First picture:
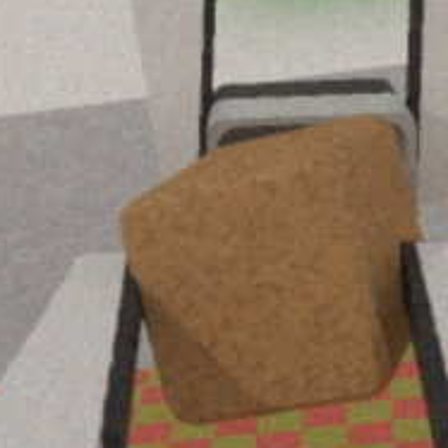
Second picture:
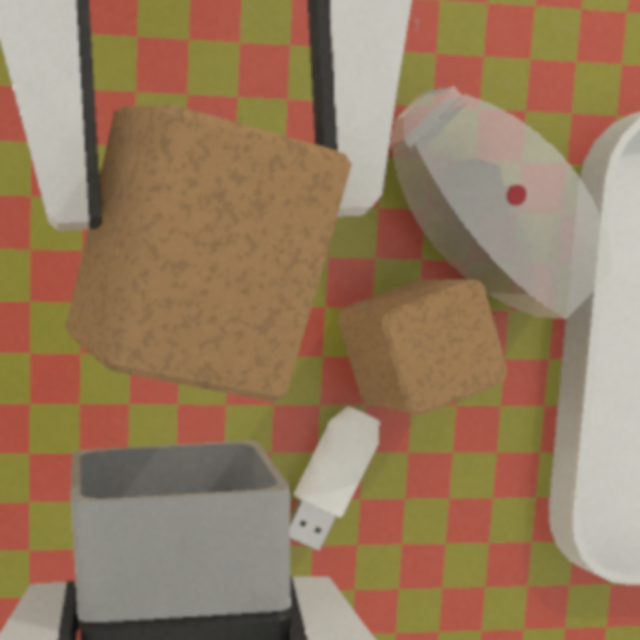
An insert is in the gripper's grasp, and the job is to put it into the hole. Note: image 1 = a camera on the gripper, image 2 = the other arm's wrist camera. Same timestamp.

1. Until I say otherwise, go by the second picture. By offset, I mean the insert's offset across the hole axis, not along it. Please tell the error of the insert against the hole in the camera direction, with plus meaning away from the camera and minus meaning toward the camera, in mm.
-3.1 mm
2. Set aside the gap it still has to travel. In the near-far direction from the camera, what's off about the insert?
It's too near the camera.
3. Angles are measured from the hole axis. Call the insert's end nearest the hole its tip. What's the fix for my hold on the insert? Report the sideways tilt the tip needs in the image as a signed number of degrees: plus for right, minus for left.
16°
